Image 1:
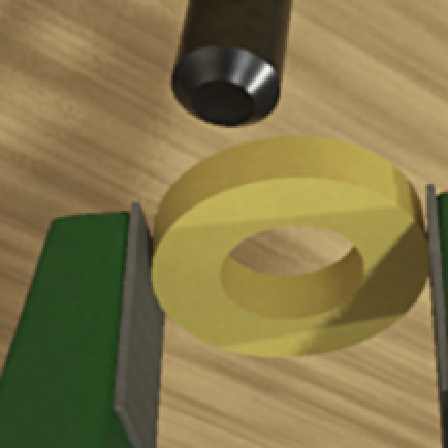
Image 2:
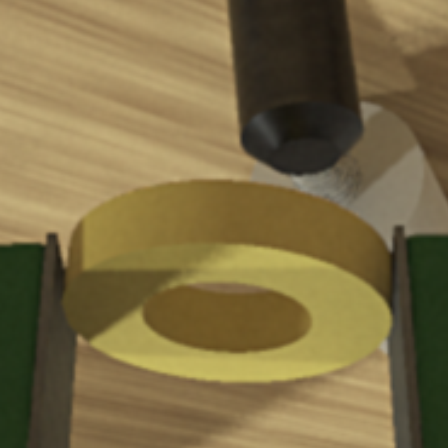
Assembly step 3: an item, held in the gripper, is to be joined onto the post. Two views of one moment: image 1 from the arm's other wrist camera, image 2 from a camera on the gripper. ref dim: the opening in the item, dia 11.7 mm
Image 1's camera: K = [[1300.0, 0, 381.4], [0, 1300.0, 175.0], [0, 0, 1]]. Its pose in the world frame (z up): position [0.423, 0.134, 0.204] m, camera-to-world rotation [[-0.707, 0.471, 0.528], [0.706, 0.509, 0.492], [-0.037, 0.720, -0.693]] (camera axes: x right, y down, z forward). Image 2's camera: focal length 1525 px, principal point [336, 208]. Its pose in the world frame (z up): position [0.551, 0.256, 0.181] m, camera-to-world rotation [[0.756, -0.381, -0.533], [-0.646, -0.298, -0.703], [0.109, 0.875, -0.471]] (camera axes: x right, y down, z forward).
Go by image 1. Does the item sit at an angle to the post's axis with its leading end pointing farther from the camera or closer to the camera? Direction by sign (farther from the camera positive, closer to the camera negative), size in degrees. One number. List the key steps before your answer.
If it were straight, the item would be seen about 49° from end-on
It's seen about 48° from end-on
Its tail end leans 49 - 48 = 1° closer to the camera, so its leading end points farther from the camera
Answer: +1
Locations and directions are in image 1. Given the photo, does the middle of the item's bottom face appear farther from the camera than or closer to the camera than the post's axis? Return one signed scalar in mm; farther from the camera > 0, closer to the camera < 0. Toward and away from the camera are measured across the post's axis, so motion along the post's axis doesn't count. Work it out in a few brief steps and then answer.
Image 1: leading end at [289, 230], post at [223, 103]
Image 2: leading end at [231, 256], post at [304, 157]
Let g be the gap along the axis, d the offset away from image 1's camera, and s the offset to the right in image 1
s ≈ 7.1 mm
In image 1 it looks 9.4 mm out along the axis: 0.69 g + 0.72 d - 0.03 s = 9.4
In image 2 it looks 6.3 mm out along the axis: 0.86 g - 0.48 d - 0.14 s = 6.3
Solving: g = 10.4 mm, d = 3.4 mm
Answer: +3.4
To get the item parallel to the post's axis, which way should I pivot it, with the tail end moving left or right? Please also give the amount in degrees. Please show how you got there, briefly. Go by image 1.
Leading end at [289, 230]
10 mm back along its center line: [296, 325]
If it were straight, that would be at [278, 326]
The difference has a component of 17.1 px right
At about 12.8 px/mm, that's 17.1 / 12.8 = 1.3 mm
Its tail end leans asin(1.3 / 10) = 7° that way, so its leading end points left
Answer: 7° left
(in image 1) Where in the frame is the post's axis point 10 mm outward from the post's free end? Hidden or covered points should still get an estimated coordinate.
[208, 187]
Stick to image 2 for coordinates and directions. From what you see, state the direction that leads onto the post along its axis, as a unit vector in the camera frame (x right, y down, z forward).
[-0.11, -0.88, 0.47]
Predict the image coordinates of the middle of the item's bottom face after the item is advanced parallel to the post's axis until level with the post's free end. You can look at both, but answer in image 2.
[220, 131]
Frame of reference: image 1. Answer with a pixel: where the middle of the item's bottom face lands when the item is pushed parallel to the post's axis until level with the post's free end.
[299, 143]
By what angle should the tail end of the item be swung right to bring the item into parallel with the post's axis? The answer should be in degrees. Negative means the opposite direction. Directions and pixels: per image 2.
+8
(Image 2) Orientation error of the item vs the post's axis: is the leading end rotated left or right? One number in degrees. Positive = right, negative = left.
+8
